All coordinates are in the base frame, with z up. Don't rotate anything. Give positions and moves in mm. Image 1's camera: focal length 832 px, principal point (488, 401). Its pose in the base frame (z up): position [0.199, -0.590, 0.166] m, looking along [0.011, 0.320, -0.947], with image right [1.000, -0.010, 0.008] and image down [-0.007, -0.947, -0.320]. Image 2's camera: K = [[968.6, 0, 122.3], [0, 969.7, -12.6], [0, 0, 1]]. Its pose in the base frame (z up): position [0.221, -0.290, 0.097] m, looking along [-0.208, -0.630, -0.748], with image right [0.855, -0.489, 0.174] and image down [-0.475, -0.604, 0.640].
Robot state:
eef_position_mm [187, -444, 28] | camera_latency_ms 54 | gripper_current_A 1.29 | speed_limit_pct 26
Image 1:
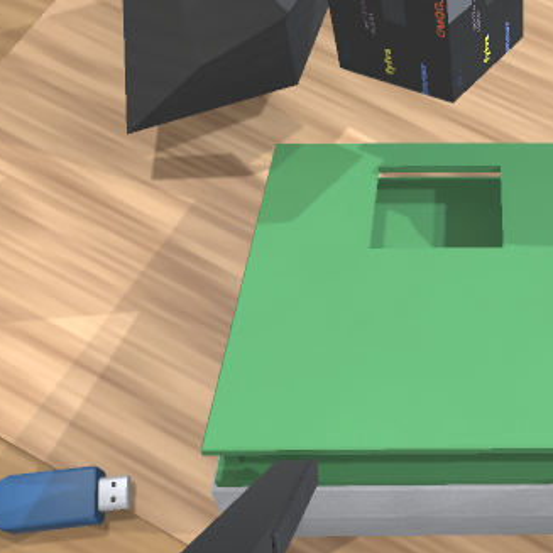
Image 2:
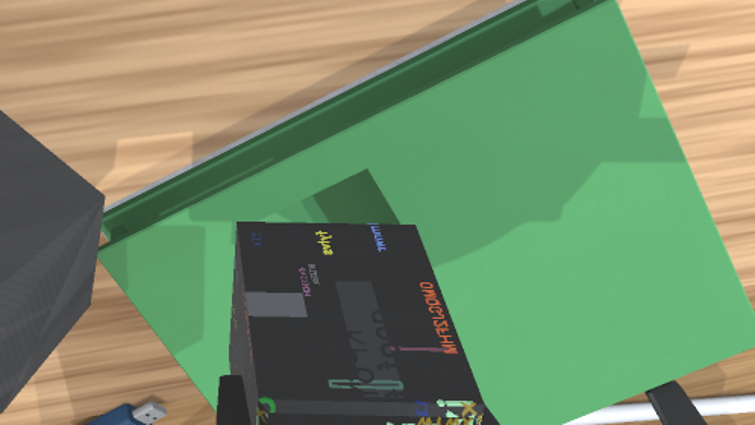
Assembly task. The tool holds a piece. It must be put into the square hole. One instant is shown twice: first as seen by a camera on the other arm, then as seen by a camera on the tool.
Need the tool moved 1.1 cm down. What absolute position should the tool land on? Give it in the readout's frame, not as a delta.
[187, -444, 17]

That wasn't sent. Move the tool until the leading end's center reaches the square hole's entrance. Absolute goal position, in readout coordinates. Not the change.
[187, -471, 7]
